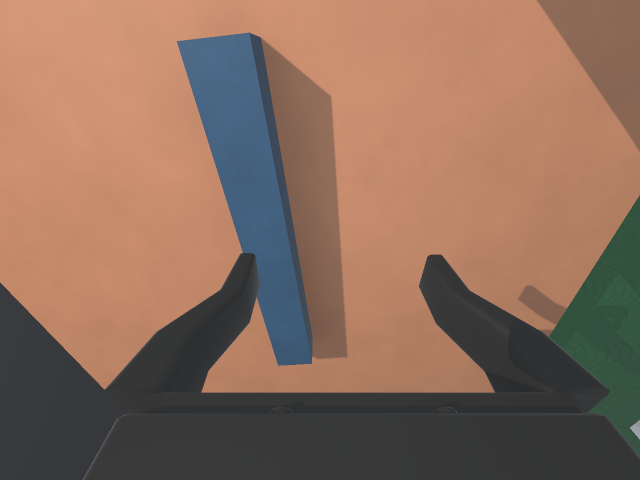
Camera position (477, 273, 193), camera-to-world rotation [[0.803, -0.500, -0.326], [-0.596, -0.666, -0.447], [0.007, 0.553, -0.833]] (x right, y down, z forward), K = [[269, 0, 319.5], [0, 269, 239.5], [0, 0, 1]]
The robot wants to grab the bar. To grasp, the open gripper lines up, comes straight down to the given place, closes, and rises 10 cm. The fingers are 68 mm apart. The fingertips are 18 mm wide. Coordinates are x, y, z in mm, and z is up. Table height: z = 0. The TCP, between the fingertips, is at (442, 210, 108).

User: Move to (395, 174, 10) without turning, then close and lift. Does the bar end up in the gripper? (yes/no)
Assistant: no

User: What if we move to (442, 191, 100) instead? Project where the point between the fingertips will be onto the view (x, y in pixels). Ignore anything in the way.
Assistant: (361, 283)

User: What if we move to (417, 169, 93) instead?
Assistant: (343, 318)

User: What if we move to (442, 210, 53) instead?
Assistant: (333, 209)

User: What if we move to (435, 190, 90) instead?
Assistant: (348, 277)

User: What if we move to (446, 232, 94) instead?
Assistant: (315, 211)

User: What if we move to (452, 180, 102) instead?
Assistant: (393, 289)

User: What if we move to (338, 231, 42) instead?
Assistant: (195, 259)

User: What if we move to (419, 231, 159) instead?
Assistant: (229, 393)
